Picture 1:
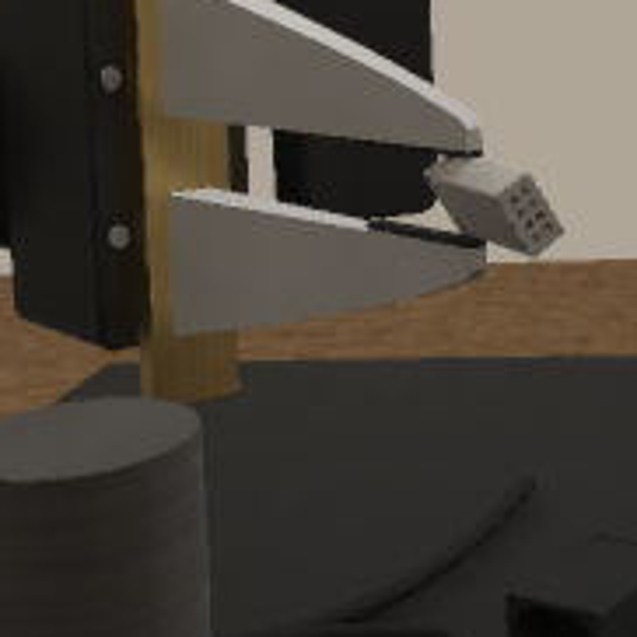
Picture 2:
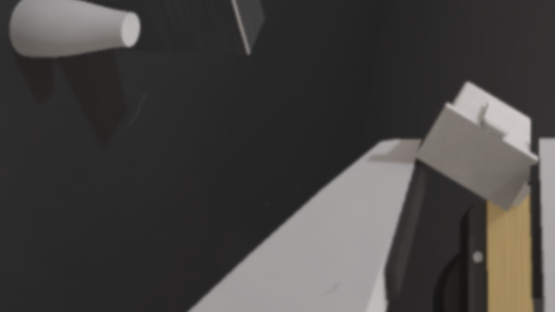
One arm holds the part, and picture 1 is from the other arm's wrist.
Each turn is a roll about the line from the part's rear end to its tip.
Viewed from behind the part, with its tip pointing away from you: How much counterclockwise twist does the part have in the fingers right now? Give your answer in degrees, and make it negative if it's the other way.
-31
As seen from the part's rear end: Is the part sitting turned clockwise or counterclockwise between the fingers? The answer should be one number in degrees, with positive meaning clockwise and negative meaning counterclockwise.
31
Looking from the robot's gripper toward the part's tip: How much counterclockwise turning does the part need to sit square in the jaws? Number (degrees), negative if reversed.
31
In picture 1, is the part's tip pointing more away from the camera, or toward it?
Toward
